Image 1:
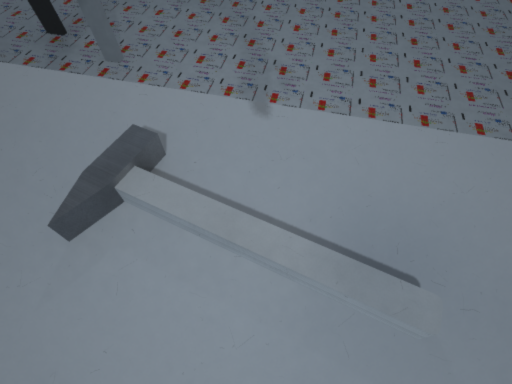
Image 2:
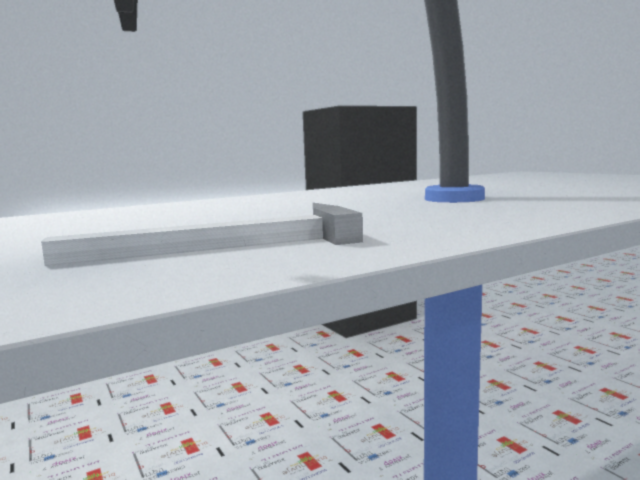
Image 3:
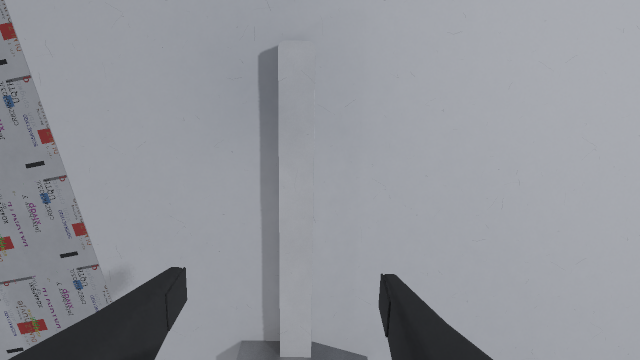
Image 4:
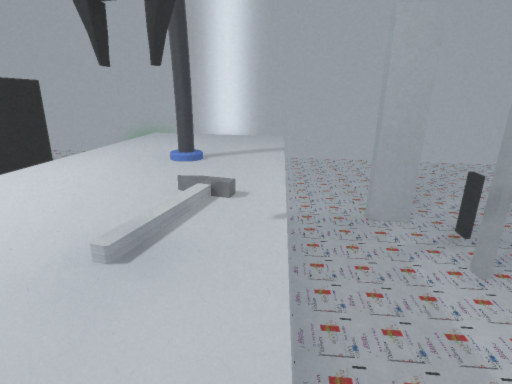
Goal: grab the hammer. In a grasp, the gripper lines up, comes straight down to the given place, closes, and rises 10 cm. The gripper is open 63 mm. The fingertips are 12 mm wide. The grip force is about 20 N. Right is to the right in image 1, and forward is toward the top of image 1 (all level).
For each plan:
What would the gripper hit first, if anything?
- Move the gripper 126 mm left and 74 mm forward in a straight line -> Nothing
